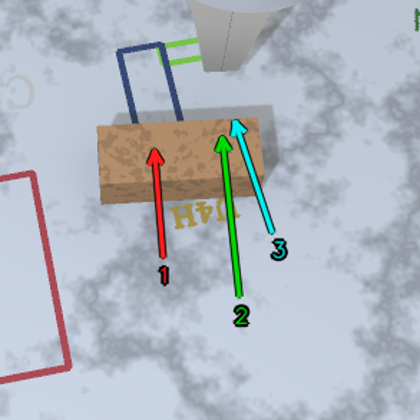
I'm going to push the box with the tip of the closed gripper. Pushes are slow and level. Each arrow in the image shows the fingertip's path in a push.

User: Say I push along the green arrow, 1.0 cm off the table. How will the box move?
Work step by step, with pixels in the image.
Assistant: The push goes from (239, 295) to (222, 138).
In the image, it goes mostly up.
The center of mass is at (178, 161).
The push's line passes right of the center of mass.
Pushing up, right of the center of mass, turns it counterclockwise.
Answer: It slides, and turns counterclockwise by about 35° (seen from above).
